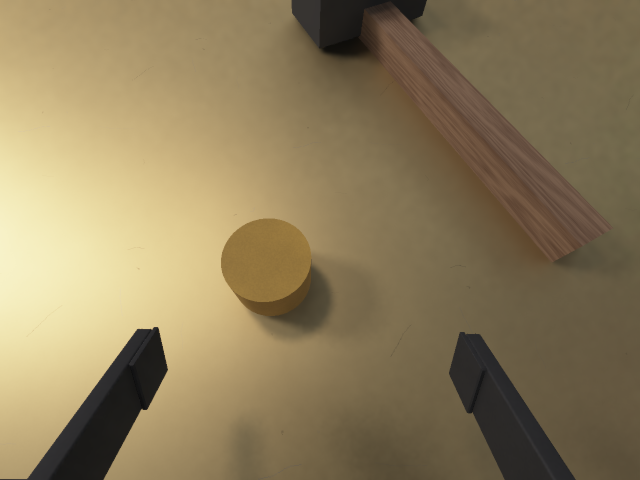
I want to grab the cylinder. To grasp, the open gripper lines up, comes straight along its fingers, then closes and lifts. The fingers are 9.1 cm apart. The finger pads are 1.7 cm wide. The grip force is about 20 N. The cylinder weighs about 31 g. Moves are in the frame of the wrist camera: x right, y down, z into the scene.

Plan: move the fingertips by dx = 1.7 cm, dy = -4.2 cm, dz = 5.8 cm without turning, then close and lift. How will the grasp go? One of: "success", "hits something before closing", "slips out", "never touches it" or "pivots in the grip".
hits something before closing
